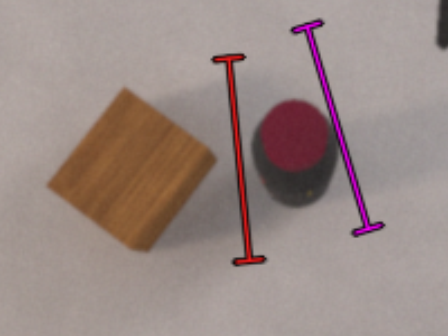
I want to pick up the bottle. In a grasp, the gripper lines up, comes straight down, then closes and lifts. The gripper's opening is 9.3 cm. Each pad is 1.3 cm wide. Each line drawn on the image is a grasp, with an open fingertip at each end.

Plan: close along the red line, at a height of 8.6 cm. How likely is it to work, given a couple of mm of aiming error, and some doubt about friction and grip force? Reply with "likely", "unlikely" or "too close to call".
unlikely
